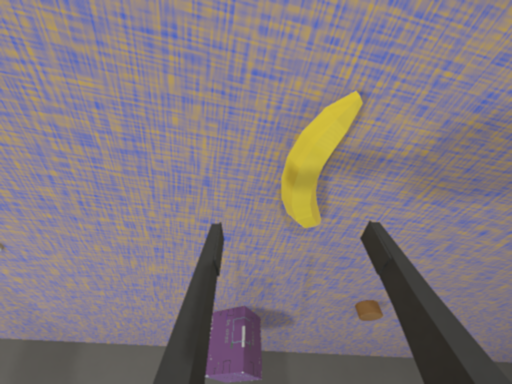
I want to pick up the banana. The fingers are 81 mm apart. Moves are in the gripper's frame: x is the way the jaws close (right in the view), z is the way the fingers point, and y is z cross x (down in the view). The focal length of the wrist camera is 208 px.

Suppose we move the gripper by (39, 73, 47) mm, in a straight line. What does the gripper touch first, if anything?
Nothing

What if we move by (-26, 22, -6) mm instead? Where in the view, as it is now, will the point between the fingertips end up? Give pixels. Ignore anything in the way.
(248, 260)

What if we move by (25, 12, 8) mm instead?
(328, 231)

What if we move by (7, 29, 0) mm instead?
(299, 258)

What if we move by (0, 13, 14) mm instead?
(288, 225)
